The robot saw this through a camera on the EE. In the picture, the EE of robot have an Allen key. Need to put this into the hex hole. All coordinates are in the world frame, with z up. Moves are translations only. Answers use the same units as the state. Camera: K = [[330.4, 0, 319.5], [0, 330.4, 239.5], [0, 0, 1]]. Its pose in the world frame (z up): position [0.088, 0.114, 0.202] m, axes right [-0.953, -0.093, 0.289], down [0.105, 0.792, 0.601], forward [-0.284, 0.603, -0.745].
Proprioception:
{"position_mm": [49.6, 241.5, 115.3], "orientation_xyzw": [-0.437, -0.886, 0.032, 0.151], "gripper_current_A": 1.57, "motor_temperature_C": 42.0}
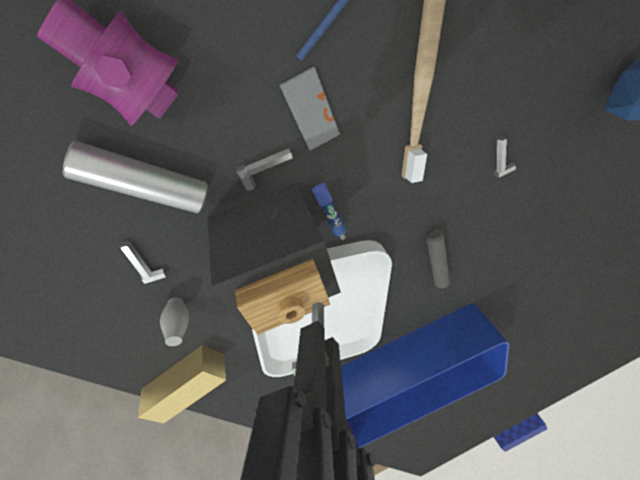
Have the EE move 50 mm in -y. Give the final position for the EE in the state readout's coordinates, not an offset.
[49.6, 191.5, 115.3]
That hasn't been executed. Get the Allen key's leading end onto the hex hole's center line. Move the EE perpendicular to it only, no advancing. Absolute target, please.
[60.6, 255.7, 115.3]
